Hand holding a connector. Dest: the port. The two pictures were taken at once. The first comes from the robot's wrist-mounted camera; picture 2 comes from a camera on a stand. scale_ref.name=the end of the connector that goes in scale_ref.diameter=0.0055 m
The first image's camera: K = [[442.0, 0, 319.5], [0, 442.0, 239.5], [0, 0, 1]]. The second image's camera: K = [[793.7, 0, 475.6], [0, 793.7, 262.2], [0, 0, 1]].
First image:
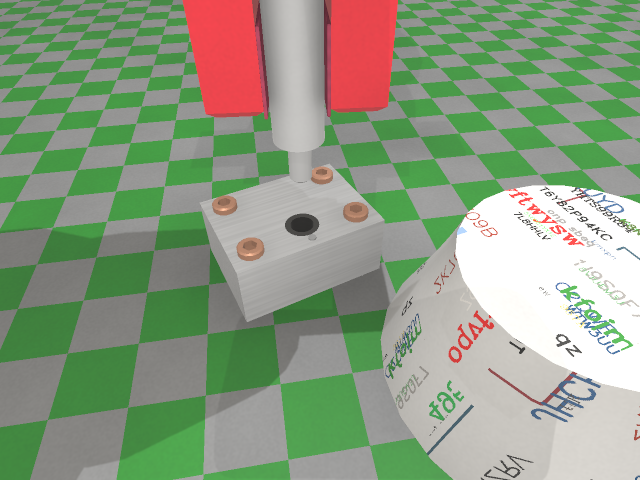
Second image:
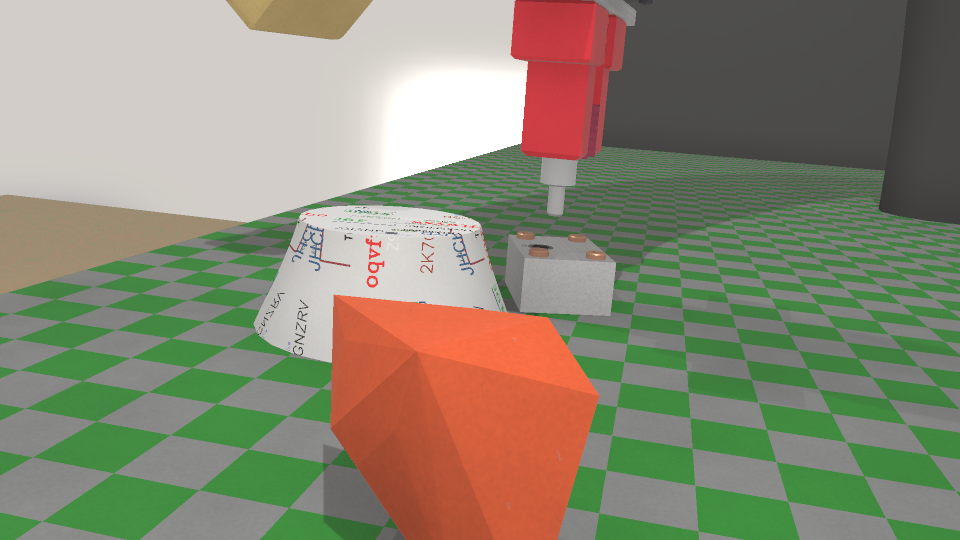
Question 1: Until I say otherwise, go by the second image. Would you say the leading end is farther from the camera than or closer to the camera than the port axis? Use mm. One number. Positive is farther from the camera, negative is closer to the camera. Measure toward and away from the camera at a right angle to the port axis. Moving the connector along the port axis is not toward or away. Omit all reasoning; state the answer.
-1.2
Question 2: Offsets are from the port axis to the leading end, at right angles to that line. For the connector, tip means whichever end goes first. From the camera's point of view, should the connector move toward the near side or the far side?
Toward the far side.
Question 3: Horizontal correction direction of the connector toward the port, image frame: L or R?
L
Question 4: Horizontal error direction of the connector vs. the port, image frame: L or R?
R
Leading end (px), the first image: (300, 178)
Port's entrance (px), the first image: (302, 224)
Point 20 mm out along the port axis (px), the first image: (298, 157)
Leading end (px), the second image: (554, 215)
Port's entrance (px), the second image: (540, 246)
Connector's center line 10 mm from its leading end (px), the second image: (557, 186)
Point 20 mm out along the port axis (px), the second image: (545, 189)
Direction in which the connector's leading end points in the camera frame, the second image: [-0.07, 0.97, 0.22]
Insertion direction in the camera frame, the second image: [-0.07, 0.97, 0.22]
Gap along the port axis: 11.5 mm
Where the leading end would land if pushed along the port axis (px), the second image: (551, 248)
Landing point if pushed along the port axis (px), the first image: (302, 214)
